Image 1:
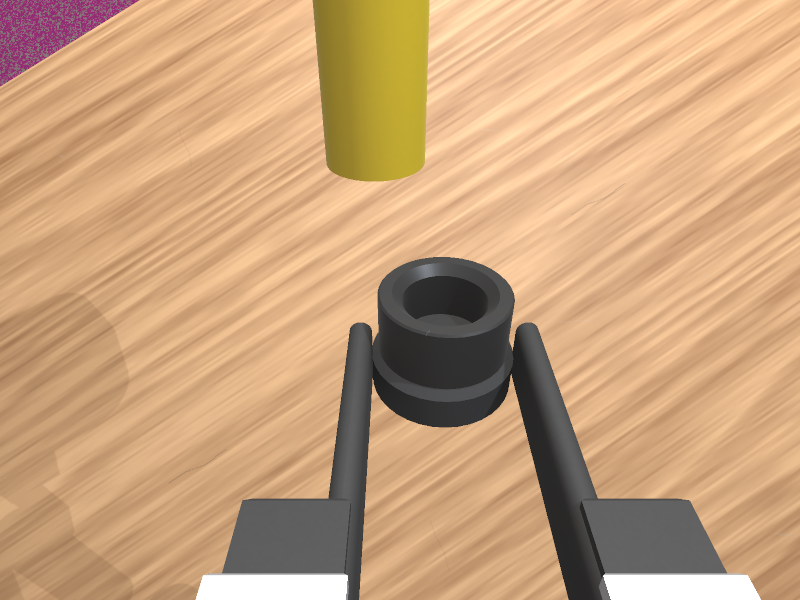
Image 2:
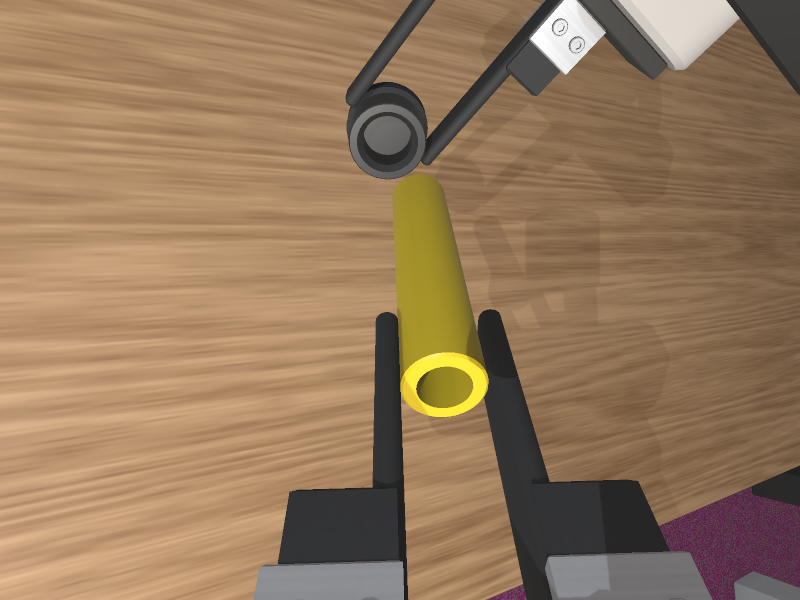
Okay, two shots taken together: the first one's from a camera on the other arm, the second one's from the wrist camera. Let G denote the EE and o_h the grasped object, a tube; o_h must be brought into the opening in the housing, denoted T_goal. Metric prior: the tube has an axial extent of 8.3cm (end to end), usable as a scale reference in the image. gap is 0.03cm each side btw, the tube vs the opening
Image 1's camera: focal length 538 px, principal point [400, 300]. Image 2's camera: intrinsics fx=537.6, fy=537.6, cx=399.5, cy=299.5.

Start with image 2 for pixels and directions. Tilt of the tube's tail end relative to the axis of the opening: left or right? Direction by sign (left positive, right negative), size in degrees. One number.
0
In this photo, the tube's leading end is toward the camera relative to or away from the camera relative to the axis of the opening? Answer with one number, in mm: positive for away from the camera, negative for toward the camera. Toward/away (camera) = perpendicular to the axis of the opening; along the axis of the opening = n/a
10
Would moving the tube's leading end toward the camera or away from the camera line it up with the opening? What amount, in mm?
toward, 10 mm
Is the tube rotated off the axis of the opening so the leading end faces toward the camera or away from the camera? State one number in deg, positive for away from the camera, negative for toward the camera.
0
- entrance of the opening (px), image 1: [445, 291]
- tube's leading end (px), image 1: [375, 161]
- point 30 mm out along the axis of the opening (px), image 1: [455, 140]
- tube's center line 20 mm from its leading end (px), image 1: [372, 28]
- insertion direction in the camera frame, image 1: [0.00, 0.80, 0.59]
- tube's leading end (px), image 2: [418, 199]
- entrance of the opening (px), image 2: [387, 143]
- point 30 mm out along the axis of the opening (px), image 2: [388, 177]
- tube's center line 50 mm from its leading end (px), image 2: [430, 288]
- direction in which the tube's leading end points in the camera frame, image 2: [-0.03, -0.57, 0.82]
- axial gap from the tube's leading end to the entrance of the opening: 26 mm
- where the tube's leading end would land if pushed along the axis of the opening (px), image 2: [414, 167]
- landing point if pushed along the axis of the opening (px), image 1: [379, 288]
